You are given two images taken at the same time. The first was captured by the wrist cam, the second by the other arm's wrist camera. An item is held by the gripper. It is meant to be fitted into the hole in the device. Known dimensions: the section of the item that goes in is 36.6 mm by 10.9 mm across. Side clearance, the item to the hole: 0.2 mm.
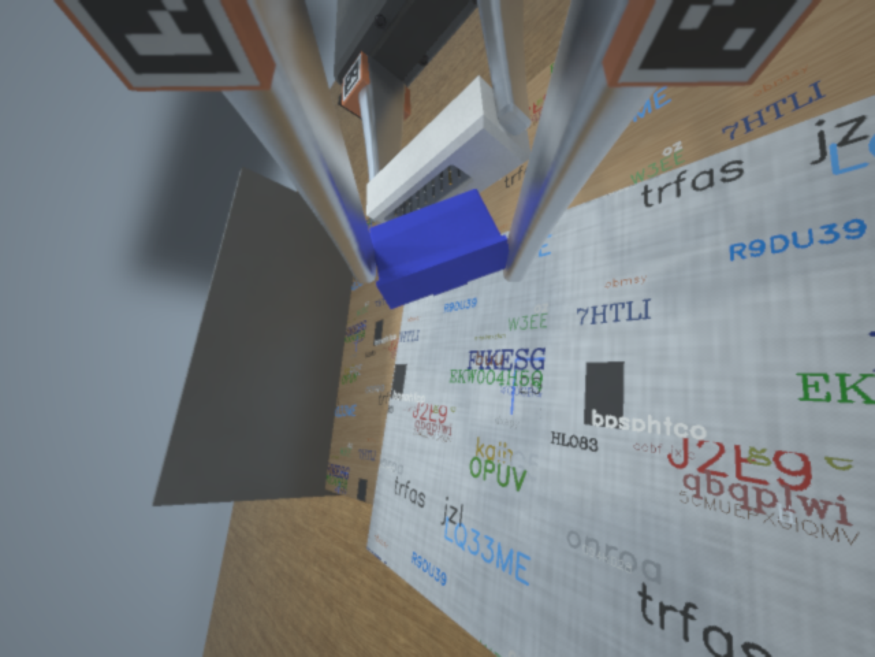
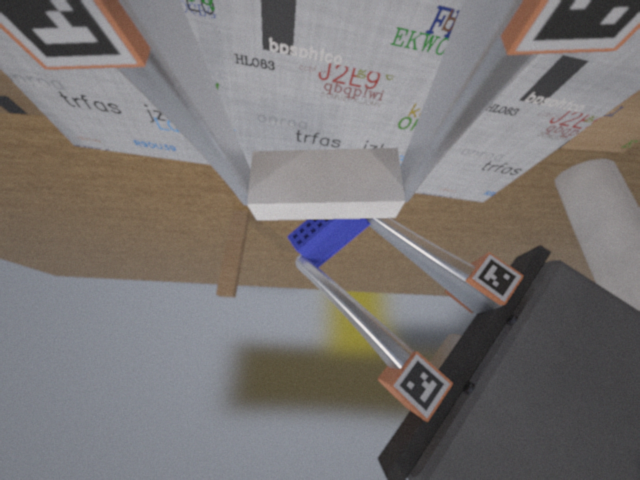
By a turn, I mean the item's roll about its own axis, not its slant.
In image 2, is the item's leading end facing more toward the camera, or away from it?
Toward
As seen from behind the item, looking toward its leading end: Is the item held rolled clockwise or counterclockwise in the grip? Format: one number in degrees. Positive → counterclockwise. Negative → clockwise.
14
